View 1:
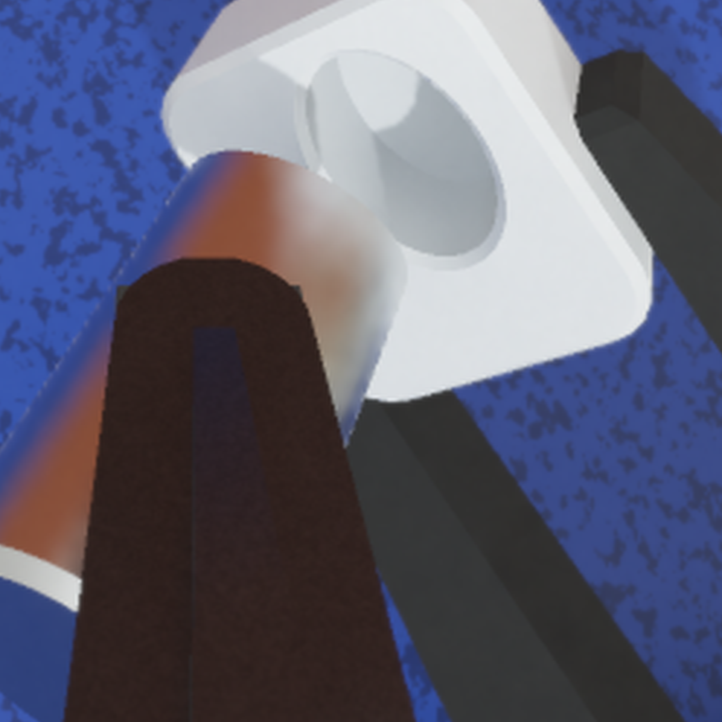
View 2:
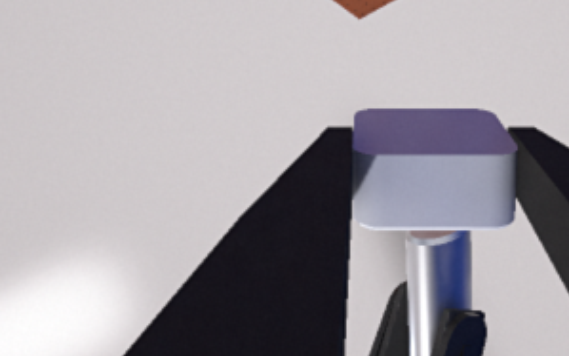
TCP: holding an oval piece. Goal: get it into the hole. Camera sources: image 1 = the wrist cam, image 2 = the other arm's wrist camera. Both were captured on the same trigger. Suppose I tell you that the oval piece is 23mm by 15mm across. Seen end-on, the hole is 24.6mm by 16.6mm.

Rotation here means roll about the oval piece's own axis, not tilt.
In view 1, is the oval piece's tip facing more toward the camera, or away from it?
away
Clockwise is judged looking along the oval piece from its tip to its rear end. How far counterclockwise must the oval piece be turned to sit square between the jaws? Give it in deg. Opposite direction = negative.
-16
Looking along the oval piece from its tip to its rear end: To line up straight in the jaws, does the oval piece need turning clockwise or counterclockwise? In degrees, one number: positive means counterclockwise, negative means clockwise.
-16
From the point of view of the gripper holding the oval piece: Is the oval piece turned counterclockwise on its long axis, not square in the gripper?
no
